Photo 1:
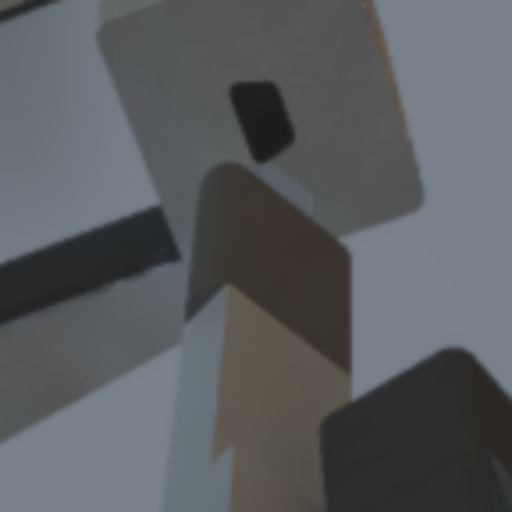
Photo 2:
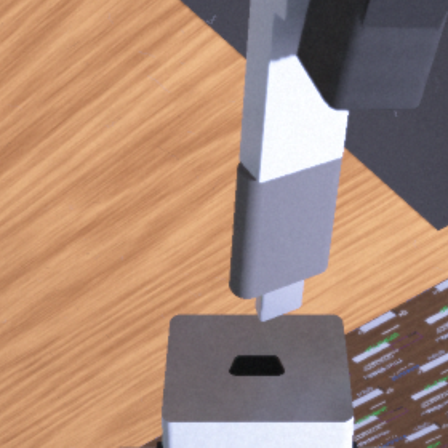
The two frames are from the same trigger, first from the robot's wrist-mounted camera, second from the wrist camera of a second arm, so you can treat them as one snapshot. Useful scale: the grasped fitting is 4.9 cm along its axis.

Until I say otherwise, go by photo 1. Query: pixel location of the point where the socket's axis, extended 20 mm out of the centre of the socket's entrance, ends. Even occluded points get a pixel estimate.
(277, 241)
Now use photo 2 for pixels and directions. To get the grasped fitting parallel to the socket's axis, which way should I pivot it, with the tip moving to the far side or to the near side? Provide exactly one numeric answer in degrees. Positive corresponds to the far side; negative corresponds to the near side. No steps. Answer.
-6
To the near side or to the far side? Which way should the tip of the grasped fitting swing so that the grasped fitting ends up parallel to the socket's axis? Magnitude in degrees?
6 deg to the near side
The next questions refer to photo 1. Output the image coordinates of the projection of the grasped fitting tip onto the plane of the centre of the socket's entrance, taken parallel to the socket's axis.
(273, 144)
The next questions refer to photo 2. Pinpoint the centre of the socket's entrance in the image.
(256, 365)
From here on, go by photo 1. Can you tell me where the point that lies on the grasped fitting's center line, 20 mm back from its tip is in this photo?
(268, 354)
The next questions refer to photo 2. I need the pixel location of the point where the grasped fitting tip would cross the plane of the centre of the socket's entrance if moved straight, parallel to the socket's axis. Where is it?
(274, 364)
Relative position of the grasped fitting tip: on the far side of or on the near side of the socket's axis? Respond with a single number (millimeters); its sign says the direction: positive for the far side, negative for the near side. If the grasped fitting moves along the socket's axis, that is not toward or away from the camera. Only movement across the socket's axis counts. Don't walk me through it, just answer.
0
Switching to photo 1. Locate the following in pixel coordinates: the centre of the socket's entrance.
(263, 119)
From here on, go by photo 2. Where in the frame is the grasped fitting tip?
(275, 307)
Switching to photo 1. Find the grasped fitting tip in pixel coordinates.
(279, 189)
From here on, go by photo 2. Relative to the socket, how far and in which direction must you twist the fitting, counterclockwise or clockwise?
Twist it 30° clockwise.
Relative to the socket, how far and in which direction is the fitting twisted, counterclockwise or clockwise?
It's twisted 30° counterclockwise.
